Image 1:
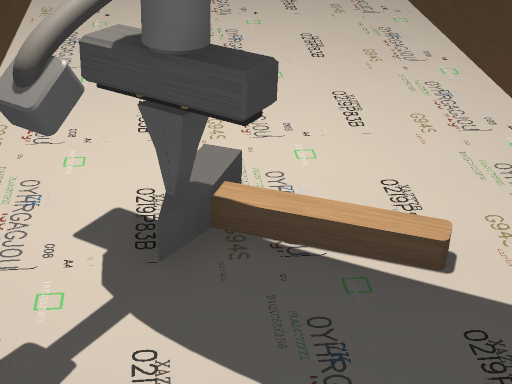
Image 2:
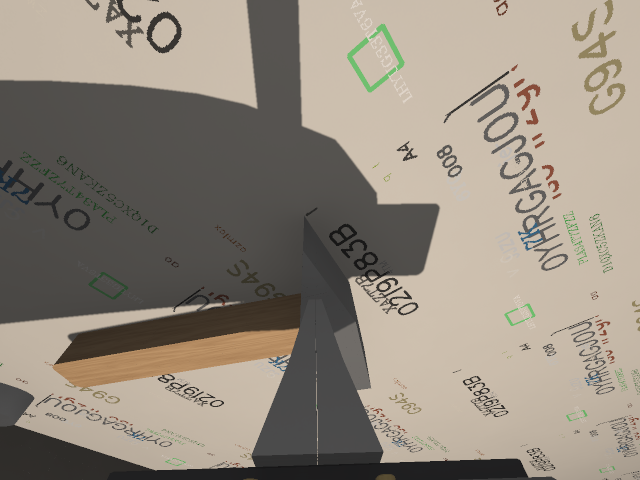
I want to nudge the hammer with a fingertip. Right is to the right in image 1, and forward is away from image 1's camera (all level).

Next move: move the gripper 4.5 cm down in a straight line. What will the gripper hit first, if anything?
The hammer
